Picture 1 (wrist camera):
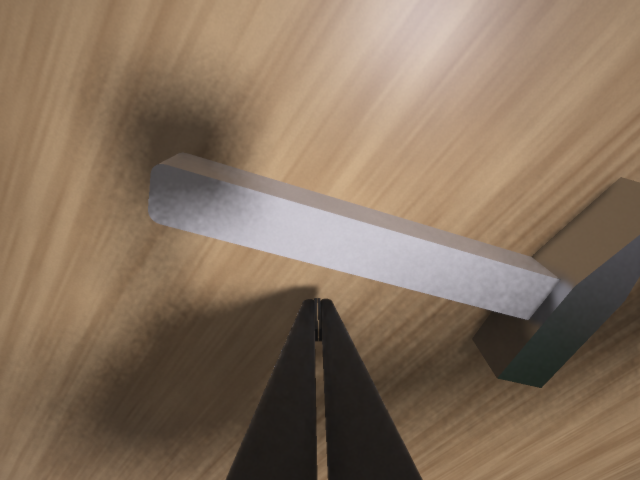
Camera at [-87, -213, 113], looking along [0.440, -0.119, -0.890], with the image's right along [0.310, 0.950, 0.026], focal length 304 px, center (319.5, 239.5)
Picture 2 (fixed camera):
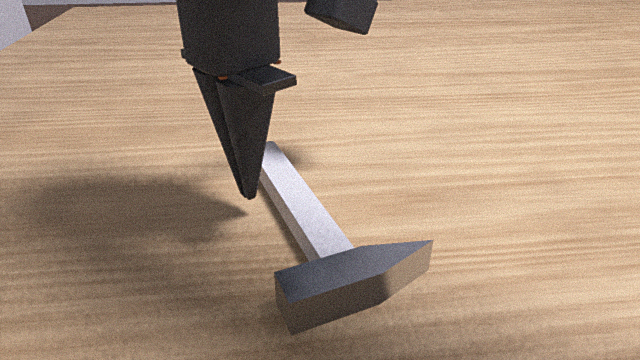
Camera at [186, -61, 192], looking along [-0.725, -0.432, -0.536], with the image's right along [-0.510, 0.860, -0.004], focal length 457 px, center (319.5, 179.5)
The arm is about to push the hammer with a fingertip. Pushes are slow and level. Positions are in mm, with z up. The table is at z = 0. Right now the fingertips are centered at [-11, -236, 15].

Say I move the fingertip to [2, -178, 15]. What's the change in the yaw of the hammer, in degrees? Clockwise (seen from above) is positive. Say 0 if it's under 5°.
11
